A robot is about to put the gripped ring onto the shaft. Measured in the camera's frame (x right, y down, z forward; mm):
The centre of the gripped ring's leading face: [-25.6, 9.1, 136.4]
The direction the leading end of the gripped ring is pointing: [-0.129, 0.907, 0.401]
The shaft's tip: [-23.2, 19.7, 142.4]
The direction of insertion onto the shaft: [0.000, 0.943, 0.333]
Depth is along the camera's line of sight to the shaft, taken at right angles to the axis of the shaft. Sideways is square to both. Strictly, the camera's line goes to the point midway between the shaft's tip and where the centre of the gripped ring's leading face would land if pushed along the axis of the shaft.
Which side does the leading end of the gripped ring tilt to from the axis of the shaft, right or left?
Left

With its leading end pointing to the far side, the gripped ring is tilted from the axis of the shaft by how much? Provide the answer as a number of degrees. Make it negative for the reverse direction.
6

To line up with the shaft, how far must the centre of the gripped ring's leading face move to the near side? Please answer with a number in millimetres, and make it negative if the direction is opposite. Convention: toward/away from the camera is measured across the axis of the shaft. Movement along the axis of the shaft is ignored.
-2

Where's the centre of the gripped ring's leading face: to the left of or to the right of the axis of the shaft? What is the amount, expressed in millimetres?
Left, 3 mm
